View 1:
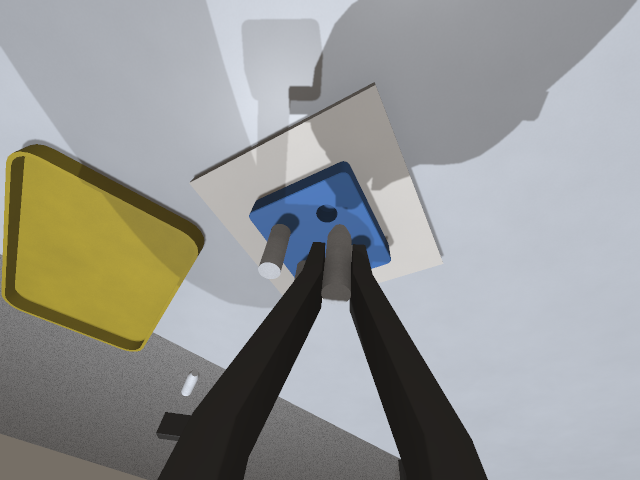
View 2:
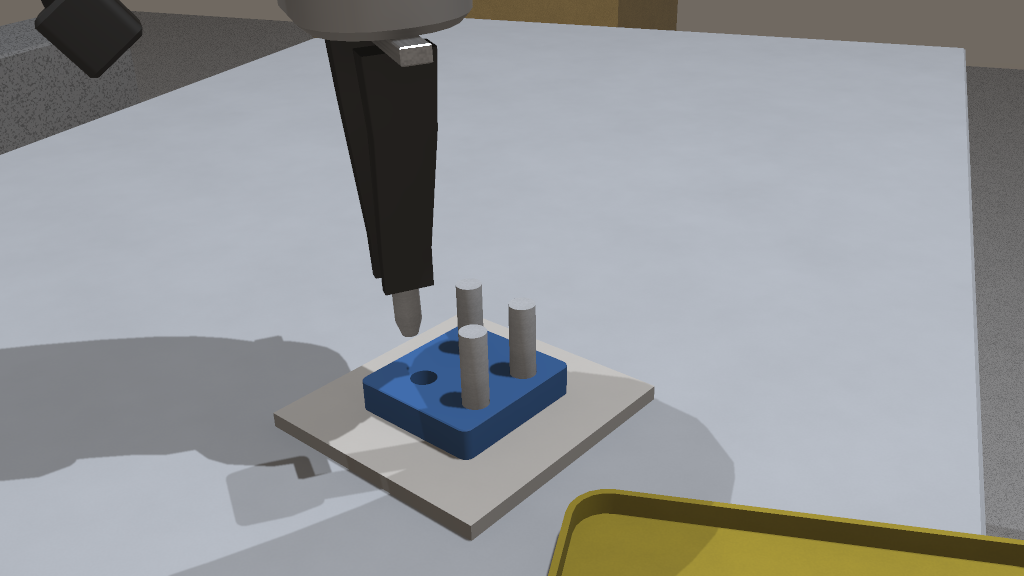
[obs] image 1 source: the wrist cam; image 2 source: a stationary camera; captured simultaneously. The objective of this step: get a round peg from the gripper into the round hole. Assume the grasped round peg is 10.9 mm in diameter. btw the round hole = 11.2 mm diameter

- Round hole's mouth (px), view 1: (326, 213)
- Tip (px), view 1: (339, 230)
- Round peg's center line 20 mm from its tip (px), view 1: (338, 256)
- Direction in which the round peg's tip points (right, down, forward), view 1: [0.08, -0.58, 0.81]
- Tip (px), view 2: (410, 332)
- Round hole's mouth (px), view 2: (423, 377)
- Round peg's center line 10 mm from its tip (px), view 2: (407, 311)
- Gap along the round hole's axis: 18 mm
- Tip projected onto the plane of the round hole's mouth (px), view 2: (413, 370)
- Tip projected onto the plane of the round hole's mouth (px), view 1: (340, 210)
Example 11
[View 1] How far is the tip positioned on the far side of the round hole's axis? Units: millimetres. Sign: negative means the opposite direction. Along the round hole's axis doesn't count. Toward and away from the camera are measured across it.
-3
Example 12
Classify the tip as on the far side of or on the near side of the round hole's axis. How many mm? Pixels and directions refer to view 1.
Near side, 3 mm
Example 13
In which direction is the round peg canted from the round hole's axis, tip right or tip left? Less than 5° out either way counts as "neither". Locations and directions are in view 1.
neither
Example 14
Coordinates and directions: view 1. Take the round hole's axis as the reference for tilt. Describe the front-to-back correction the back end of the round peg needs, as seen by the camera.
Leaning away from the camera
